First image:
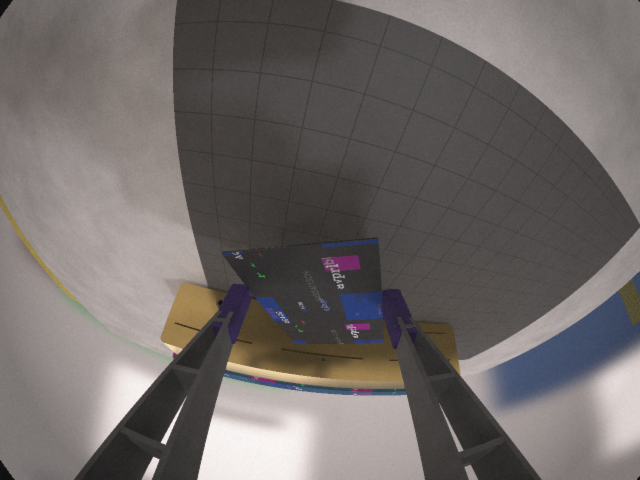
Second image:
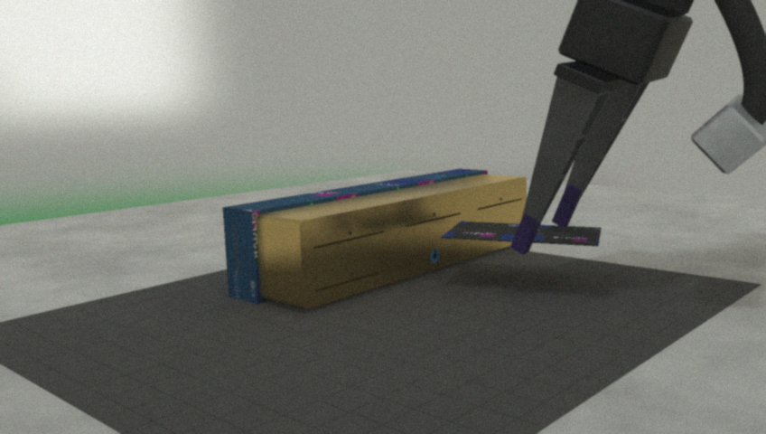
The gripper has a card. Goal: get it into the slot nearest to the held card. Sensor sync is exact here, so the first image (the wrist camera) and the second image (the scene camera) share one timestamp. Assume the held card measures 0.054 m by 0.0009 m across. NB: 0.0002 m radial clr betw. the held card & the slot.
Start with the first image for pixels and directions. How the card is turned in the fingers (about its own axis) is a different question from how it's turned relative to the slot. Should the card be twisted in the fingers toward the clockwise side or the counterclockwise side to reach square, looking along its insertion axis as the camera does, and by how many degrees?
the counterclockwise side, 4 degrees
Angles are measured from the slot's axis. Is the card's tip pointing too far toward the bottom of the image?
Yes
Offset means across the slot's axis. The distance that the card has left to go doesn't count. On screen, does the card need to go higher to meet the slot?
No
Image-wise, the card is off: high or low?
High
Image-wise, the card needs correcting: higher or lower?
Lower
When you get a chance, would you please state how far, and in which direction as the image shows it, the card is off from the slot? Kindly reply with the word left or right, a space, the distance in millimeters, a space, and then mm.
right 5 mm
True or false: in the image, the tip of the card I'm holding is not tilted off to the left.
True
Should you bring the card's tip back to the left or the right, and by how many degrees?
The left, 25°
